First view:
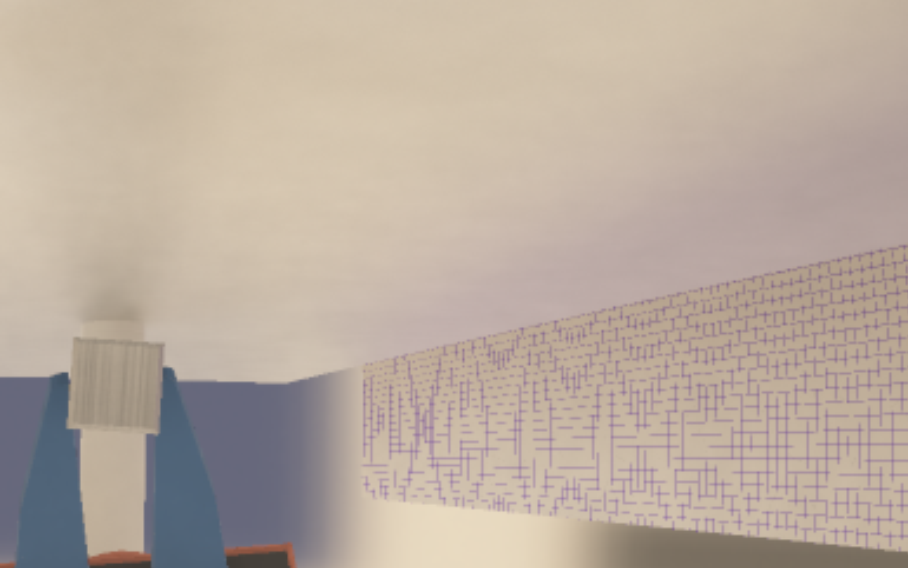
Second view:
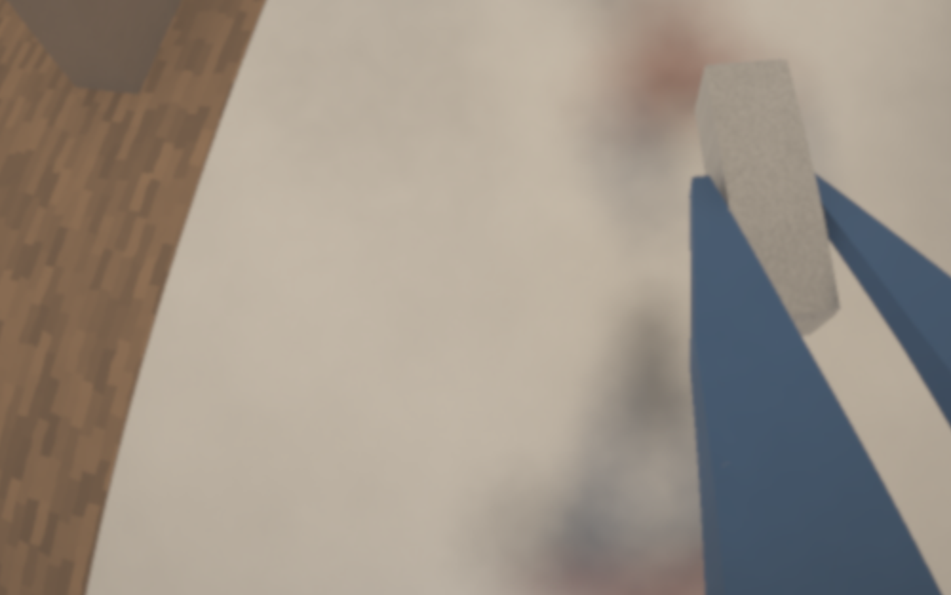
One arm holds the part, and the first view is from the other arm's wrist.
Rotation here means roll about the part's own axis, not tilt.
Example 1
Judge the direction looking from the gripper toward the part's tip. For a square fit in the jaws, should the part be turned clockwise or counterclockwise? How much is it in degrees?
Clockwise, 8 degrees
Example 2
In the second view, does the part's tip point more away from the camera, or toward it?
Away
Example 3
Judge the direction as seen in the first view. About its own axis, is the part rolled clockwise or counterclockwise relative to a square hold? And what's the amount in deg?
Clockwise, 8 degrees
